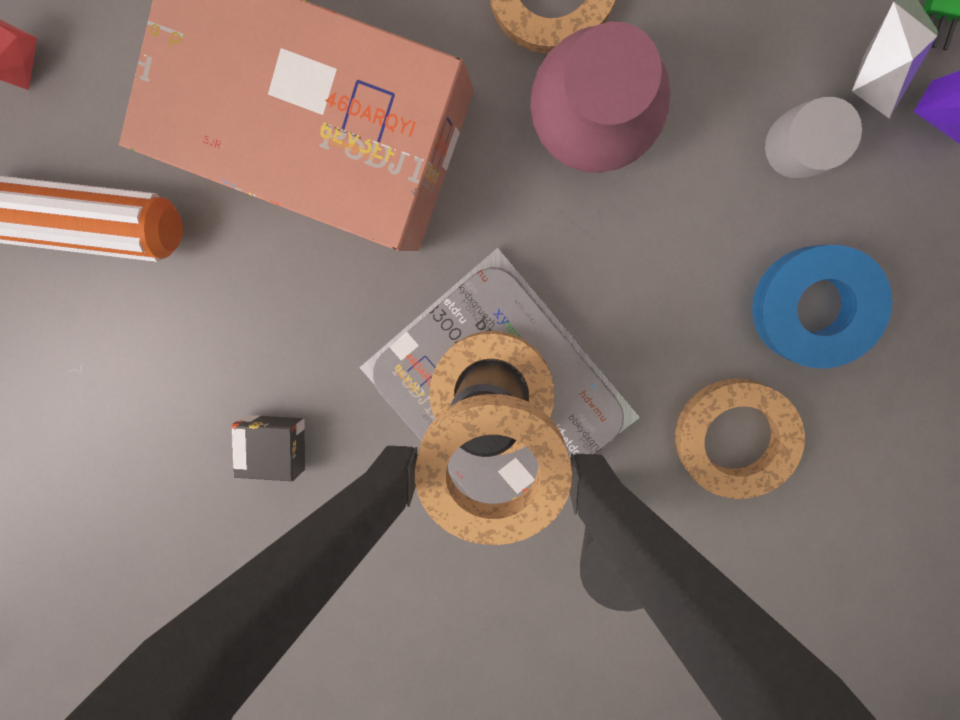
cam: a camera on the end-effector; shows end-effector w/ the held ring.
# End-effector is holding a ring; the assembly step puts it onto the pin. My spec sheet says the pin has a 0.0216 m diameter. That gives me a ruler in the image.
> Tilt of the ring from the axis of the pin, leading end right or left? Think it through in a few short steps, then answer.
Leading end at (493, 463)
10 mm back along its center line: (493, 481)
If it were straight, that would be at (490, 476)
The difference has a component of 3.5 px right
At about 3.83 px/mm, that's 3.5 / 3.83 = 0.9 mm
Its back end leans asin(0.9 / 10) = 5° that way, so its leading end points left
=> Left

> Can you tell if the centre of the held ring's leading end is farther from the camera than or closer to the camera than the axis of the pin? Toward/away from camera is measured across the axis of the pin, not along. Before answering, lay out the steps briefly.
Leading end at (493, 463), pin at (484, 422)
Gap along the axis ≈ 4.2 mm
Pushed straight on, it lands at (493, 458)
Its miss has a component of 33.1 px farther from the camera
Scale that way ≈ 3.39 px/mm
Offset = 33.1 / 3.39 = 9.8 mm
=> Farther

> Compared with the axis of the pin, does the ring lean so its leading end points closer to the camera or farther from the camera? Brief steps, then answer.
Leading end at (493, 463)
10 mm back along its center line: (493, 481)
If it were straight, that would be at (490, 476)
The difference has a component of 4.5 px farther from the camera
At about 3.62 px/mm, that's 4.5 / 3.62 = 1.2 mm
Its back end leans asin(1.2 / 10) = 7° that way, so its leading end points closer to the camera
=> Closer

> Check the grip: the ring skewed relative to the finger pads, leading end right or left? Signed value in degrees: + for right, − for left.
-1

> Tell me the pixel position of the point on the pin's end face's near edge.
(490, 391)

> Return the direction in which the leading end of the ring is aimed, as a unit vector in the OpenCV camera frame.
[0.02, -0.31, 0.95]

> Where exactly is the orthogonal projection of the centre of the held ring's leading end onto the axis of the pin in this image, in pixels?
(482, 426)
